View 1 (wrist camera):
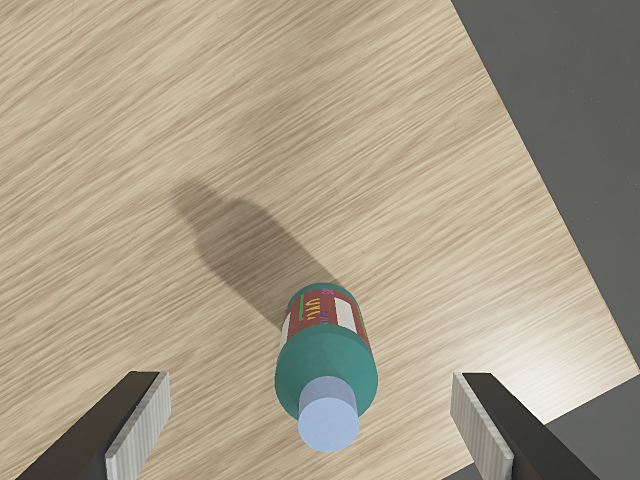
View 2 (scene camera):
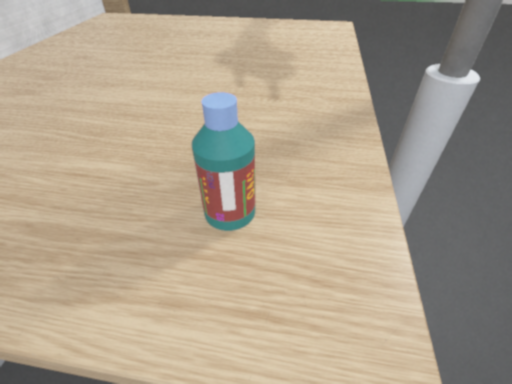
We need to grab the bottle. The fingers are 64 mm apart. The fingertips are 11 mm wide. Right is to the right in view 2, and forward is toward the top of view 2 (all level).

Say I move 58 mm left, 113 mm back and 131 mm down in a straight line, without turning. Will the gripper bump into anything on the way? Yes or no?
No
